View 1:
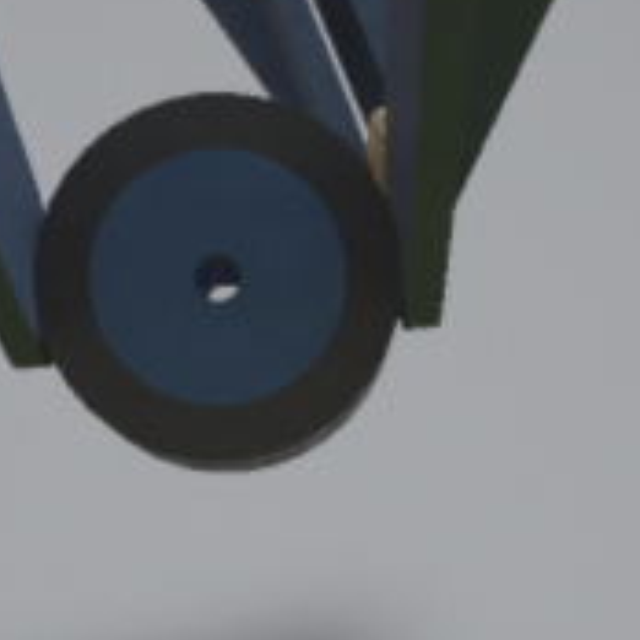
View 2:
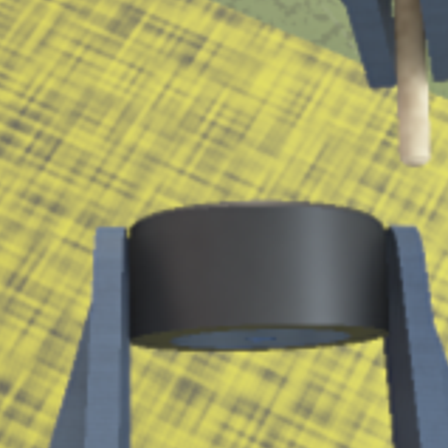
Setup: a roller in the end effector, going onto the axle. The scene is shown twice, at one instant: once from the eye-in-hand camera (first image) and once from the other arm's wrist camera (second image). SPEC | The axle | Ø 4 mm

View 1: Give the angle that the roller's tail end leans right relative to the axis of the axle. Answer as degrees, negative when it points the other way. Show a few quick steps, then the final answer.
Leading end at [226, 306]
10 mm back along its center line: [221, 288]
If it were straight, that would be at [221, 293]
The difference has a component of 0.6 px left
At about 9.9 px/mm, that's 0.6 / 9.9 = 0.1 mm
Its tail end leans asin(0.1 / 10) = 1° that way, so its leading end points right
Answer: -1

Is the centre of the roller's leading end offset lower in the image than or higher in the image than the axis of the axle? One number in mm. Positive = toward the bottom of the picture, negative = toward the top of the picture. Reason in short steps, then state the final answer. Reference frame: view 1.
Leading end at [226, 306], axle at [387, 123]
Gap along the axis ≈ 5.1 mm
Pushed straight on, it lands at [229, 313]
Its miss has a component of 189.0 px toward the bottom of the picture
Scale that way ≈ 9.1 px/mm
Offset = 189.0 / 9.1 = 20.8 mm
Answer: 20.8

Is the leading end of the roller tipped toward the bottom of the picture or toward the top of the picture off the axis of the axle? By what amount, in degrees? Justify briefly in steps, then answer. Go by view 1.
Leading end at [226, 306]
10 mm back along its center line: [221, 288]
If it were straight, that would be at [221, 293]
The difference has a component of 4.2 px toward the top of the picture
At about 9.96 px/mm, that's 4.2 / 9.96 = 0.4 mm
Its tail end leans asin(0.4 / 10) = 2° that way, so its leading end points toward the bottom of the picture
Answer: down, 2°

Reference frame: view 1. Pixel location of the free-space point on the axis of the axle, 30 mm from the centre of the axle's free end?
[406, 37]

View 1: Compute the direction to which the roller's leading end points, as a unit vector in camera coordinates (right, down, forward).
[0.02, 0.01, 1.00]

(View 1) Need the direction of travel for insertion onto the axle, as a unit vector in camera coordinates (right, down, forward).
[0.02, -0.03, 1.00]

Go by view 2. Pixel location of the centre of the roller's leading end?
[258, 226]

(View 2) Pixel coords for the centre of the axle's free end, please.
[415, 164]

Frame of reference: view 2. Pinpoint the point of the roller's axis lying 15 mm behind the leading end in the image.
[261, 331]

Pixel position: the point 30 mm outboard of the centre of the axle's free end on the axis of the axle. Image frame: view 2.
[424, 395]

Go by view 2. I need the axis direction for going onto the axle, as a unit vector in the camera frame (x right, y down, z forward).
[-0.04, -0.99, 0.09]

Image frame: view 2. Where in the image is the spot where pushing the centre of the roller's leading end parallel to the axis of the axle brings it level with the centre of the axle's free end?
[257, 191]

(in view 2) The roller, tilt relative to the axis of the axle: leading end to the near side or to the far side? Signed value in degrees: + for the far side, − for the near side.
2

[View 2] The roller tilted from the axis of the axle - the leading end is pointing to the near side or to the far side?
far side
